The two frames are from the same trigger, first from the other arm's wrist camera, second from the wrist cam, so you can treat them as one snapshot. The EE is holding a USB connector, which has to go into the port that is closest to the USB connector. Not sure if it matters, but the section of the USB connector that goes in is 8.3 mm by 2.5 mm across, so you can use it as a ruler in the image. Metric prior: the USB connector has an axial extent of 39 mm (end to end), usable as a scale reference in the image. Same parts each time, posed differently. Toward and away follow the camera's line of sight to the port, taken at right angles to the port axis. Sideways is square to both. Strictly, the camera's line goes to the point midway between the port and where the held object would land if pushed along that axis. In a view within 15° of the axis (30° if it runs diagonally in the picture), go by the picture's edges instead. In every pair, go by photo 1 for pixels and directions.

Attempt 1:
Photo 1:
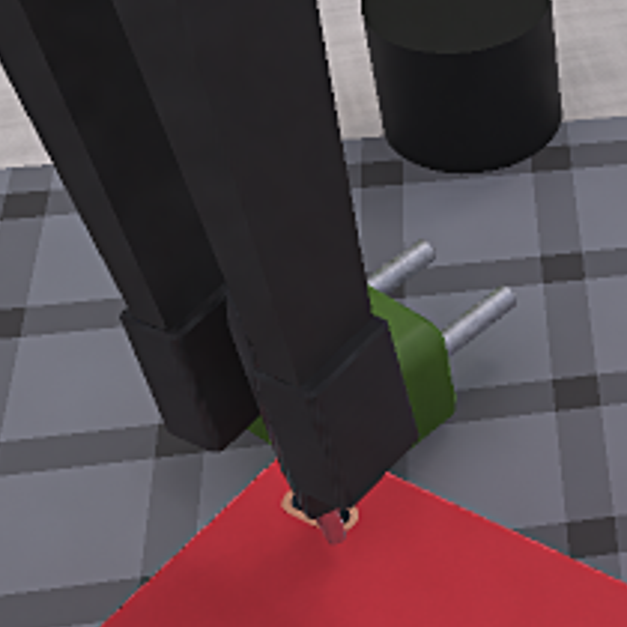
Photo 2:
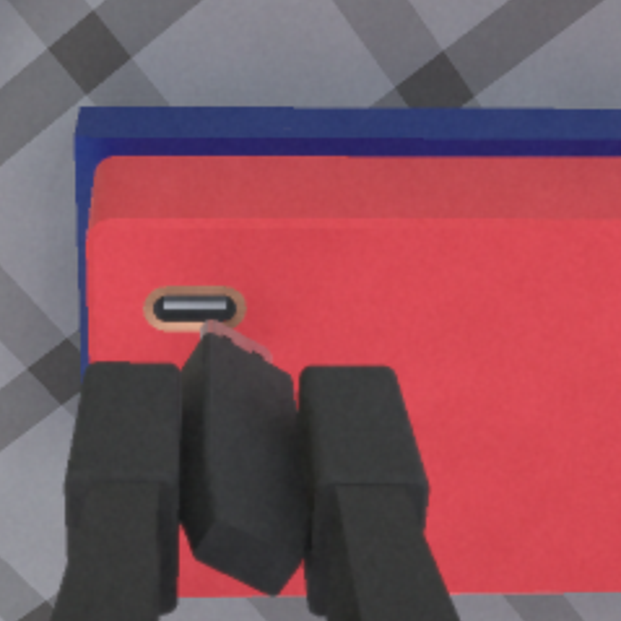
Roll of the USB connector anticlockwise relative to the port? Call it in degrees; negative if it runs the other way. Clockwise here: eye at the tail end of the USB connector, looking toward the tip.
-29.6
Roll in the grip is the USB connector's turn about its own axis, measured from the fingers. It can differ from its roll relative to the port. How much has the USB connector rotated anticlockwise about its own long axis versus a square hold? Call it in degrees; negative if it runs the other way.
-29.6
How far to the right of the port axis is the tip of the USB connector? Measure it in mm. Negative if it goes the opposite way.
0.5
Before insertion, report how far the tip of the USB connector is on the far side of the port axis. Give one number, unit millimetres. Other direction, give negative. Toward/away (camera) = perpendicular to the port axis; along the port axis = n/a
-5.0
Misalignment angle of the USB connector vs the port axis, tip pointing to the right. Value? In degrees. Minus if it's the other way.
2.8
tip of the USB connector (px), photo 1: (328, 523)
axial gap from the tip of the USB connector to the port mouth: 2.6 mm

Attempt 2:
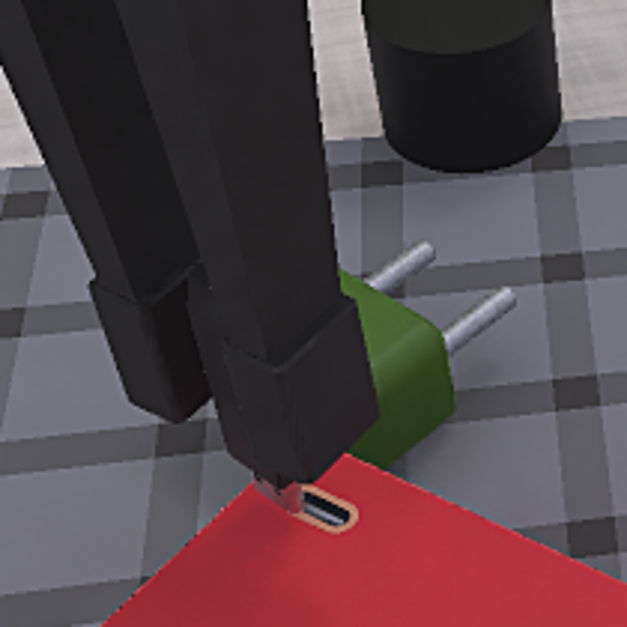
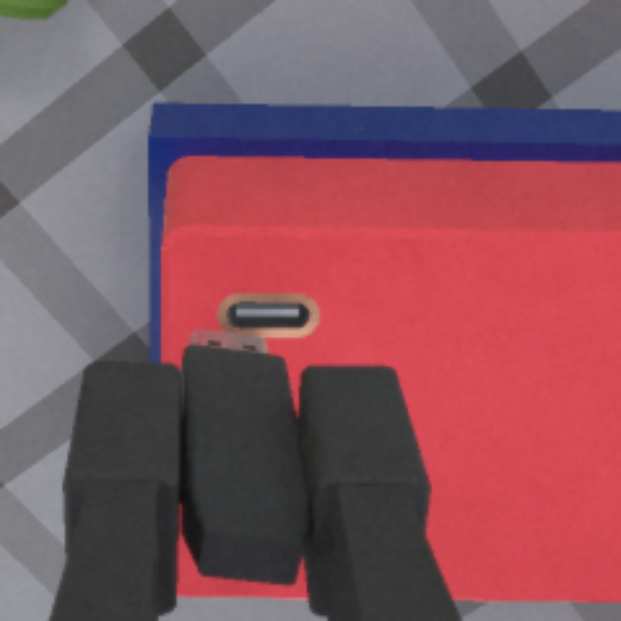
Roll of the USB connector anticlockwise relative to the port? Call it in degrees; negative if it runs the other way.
-7.9
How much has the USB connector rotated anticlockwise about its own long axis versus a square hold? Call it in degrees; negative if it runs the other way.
-7.9
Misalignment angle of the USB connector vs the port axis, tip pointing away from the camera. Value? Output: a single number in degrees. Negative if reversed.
1.2
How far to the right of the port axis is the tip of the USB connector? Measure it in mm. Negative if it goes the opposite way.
-4.3
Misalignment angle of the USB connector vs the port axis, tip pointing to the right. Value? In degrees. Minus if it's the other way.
-1.0
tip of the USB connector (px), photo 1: (280, 496)
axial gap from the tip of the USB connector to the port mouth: 2.3 mm

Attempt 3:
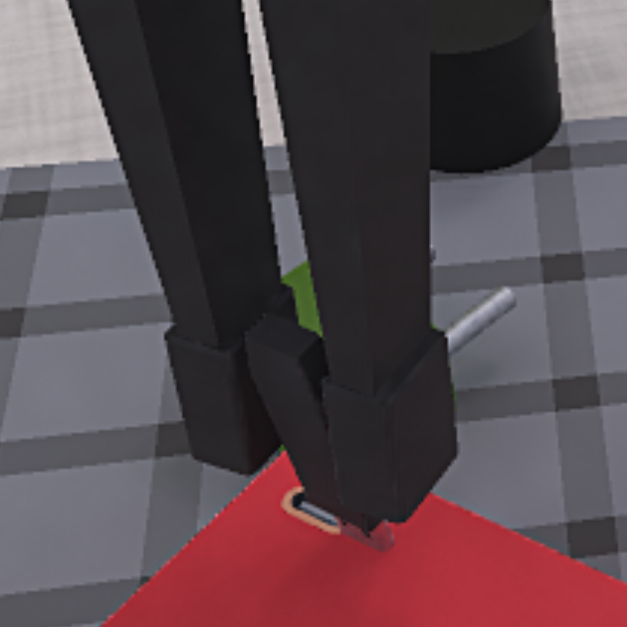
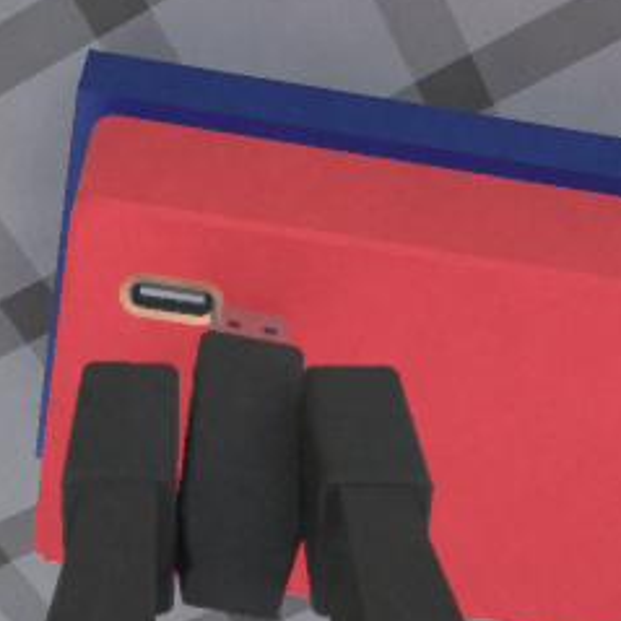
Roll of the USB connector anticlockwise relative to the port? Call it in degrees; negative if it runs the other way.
-1.0
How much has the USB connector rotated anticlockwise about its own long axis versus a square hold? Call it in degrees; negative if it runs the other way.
-9.3
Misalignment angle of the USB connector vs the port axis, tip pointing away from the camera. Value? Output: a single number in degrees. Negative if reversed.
2.1
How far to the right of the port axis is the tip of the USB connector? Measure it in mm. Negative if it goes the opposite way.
4.8
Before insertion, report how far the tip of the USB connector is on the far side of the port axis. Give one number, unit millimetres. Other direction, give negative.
-6.9
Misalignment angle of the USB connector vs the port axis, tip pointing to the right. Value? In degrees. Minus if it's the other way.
5.7
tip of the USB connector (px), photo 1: (367, 536)
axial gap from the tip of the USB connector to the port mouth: 0.4 mm
